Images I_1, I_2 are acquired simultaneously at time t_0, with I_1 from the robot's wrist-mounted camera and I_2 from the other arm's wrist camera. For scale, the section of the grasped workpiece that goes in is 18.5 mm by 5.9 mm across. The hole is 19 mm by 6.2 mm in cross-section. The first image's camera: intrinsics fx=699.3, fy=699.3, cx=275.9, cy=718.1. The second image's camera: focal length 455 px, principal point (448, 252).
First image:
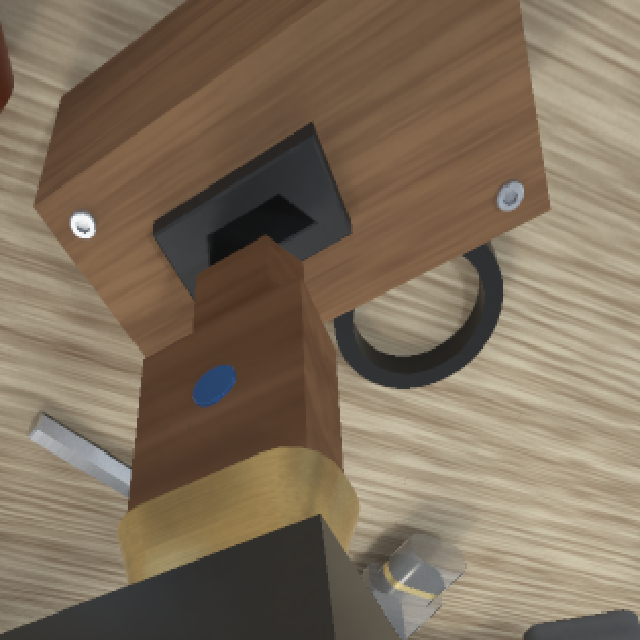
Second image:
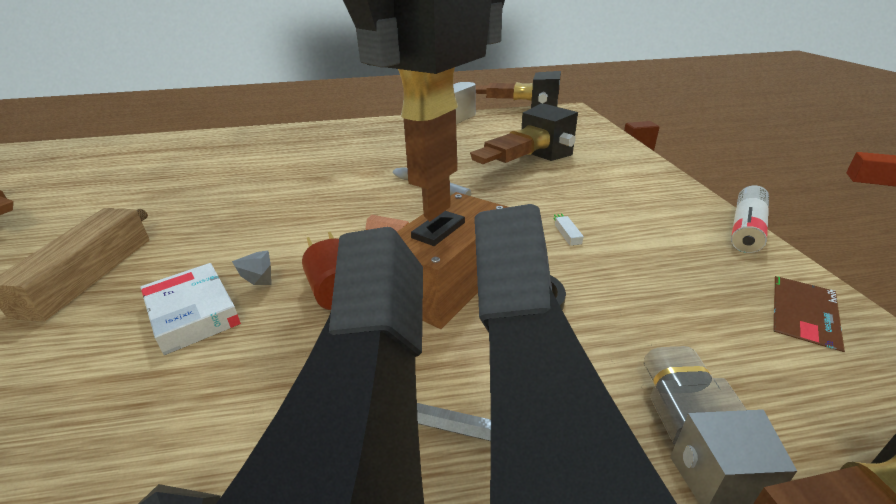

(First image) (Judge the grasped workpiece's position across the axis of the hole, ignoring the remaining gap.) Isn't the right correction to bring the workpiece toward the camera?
Yes
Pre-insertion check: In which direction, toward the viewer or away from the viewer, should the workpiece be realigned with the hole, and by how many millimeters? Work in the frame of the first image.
Toward the viewer, 1.3 mm
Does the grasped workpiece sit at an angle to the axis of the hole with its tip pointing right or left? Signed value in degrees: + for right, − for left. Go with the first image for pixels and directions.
0.4
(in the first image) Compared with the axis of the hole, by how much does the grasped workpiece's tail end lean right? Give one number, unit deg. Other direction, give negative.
-0.4
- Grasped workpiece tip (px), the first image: (240, 271)
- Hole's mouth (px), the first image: (252, 235)
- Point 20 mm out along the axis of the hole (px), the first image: (253, 313)
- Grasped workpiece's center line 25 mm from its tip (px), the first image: (238, 377)
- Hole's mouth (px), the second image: (438, 223)
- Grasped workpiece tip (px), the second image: (435, 213)
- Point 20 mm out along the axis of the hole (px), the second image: (436, 188)
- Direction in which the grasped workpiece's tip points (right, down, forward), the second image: [0.03, 0.83, 0.56]
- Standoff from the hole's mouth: 7.3 mm
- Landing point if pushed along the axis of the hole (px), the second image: (436, 225)
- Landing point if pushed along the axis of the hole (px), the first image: (240, 244)
